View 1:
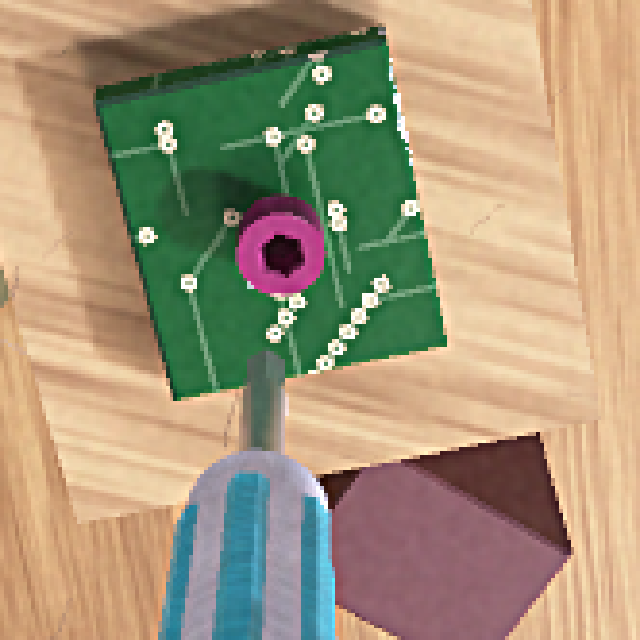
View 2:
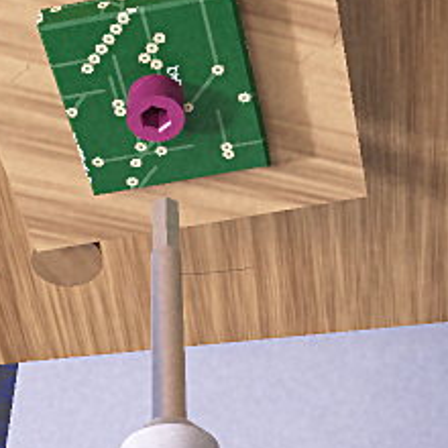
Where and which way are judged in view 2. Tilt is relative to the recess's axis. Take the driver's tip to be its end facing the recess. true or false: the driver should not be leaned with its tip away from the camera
false
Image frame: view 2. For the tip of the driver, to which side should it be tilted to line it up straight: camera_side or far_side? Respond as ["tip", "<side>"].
["tip", "far_side"]
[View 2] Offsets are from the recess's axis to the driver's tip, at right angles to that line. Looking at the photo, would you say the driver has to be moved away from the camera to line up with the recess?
Yes
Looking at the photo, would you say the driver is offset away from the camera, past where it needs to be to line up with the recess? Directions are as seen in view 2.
No
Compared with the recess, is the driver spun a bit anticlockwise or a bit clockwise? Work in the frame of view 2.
clockwise
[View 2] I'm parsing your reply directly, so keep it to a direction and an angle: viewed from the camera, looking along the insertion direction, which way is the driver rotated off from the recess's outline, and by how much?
clockwise 15°
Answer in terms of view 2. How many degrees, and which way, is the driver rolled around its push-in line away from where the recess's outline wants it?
15° clockwise.
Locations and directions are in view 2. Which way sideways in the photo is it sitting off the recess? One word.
right
